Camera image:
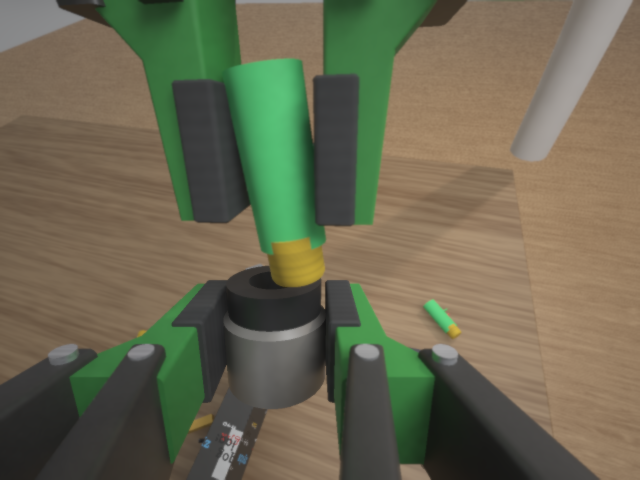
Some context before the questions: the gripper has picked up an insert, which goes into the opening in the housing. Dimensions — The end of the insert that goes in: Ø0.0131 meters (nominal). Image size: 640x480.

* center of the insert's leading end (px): (298, 274)
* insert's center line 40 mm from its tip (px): (267, 95)
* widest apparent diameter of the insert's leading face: 51 px
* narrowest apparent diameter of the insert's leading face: 23 px
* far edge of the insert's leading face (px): (297, 263)
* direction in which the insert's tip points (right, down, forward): [0.14, 0.92, 0.36]
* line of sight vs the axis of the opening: 69°
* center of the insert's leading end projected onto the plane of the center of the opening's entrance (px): (299, 298)

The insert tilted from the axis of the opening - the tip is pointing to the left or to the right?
right

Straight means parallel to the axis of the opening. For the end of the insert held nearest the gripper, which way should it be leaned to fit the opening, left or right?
right

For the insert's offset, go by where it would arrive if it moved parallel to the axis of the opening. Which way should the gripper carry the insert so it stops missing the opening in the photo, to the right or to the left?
It should carry it to the left.

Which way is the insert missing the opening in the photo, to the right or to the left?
It's missing it to the right.

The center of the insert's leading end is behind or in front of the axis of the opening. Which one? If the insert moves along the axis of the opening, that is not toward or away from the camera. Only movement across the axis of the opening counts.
in front

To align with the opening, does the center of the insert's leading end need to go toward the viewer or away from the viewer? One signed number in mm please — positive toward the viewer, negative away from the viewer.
-14

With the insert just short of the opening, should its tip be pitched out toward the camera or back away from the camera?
Out toward the camera
